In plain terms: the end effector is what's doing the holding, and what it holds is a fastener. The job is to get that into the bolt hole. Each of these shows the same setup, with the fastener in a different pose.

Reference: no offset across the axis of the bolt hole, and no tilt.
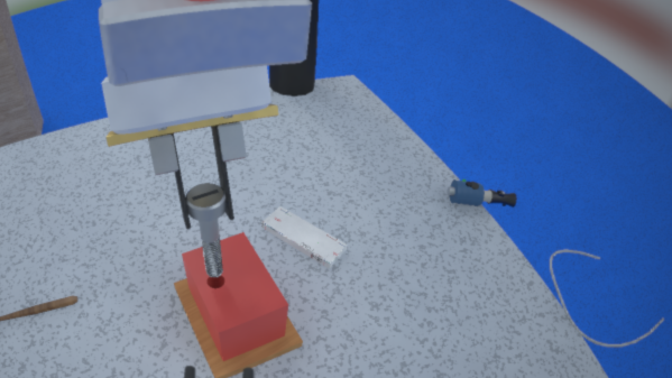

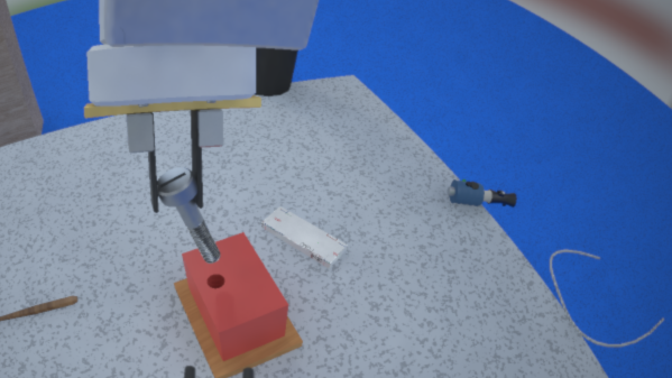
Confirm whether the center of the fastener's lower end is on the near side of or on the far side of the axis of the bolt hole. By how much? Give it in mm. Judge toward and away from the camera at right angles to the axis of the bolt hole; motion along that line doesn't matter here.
2.3 mm to the far side

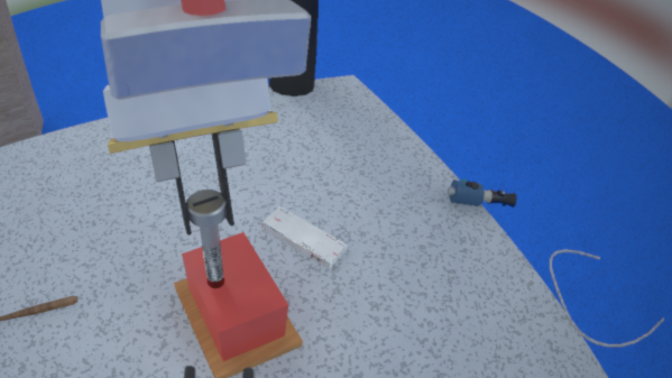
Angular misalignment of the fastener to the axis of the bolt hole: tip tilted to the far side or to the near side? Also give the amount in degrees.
0.0°
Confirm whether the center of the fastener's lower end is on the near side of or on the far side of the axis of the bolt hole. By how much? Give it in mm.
0.3 mm to the near side

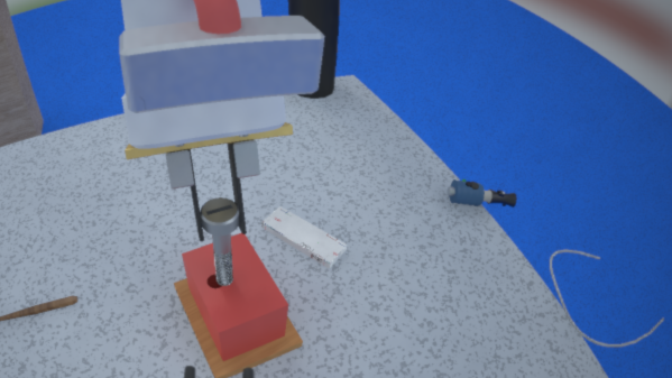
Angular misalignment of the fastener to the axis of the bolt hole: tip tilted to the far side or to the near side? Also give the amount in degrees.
1.3° to the far side
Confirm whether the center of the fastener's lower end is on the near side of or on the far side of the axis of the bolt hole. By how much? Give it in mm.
0.4 mm to the far side

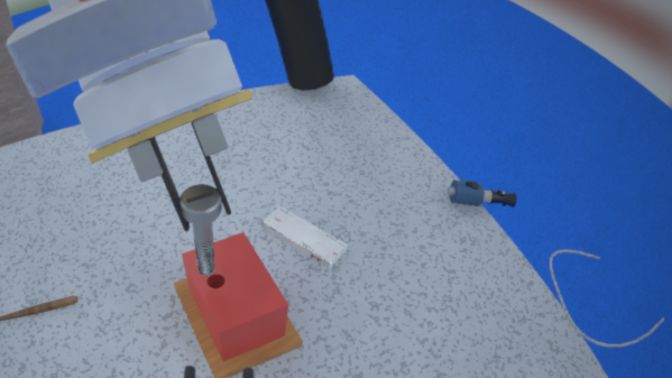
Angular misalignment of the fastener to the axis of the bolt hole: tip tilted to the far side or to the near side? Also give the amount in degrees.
3.9° to the far side
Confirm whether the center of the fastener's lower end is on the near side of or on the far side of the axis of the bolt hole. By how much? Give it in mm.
0.5 mm to the near side
